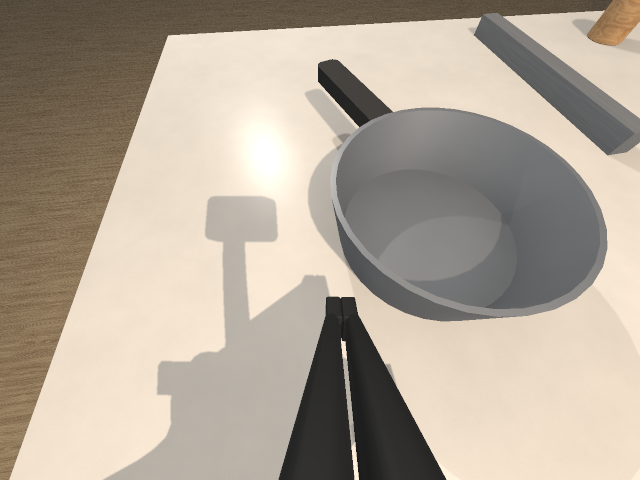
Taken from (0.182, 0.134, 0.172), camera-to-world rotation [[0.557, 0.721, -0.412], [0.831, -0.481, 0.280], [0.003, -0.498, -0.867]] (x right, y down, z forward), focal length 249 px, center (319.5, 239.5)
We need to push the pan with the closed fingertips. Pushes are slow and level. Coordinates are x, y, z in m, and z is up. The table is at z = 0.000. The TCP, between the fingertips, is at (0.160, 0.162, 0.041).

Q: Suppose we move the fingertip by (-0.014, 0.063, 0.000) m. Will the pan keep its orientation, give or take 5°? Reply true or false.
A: true
